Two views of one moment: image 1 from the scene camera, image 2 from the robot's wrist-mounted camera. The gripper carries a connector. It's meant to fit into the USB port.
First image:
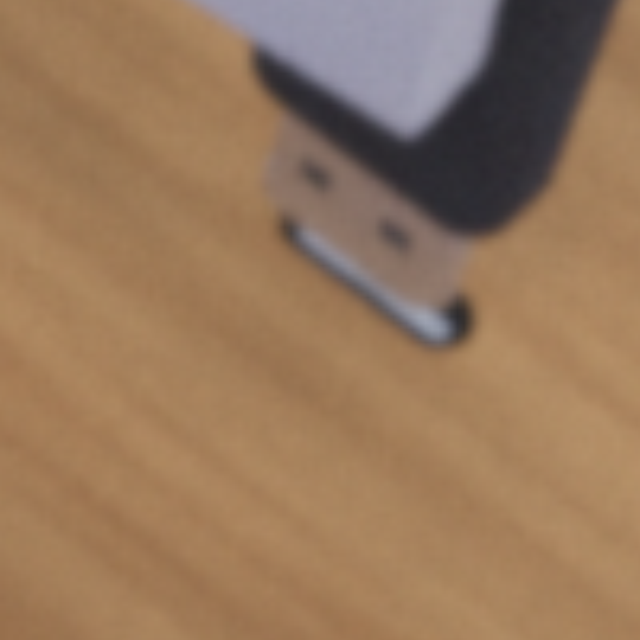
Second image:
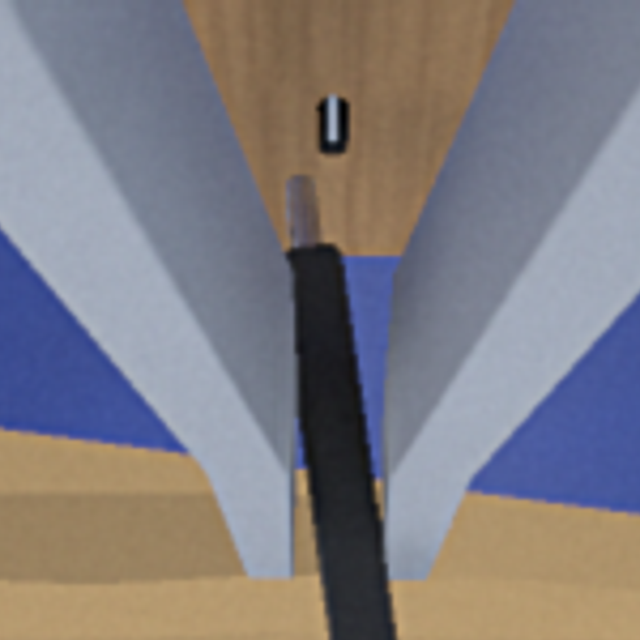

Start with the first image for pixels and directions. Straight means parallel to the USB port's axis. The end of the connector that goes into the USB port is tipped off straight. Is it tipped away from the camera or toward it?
toward
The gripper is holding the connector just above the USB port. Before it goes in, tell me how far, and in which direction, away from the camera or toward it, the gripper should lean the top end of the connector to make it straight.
6 degrees, toward the camera
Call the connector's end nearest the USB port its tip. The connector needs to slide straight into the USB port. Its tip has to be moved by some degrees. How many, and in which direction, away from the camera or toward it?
6 degrees, away from the camera.
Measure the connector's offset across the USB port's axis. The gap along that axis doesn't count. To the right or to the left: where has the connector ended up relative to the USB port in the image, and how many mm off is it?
To the left, 1.0 mm
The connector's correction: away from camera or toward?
Away from the camera.
